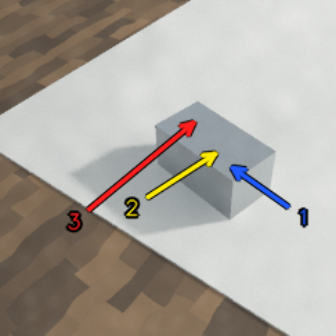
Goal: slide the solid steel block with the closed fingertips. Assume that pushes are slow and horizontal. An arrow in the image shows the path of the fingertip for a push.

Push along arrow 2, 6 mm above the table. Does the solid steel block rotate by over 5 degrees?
Yes.
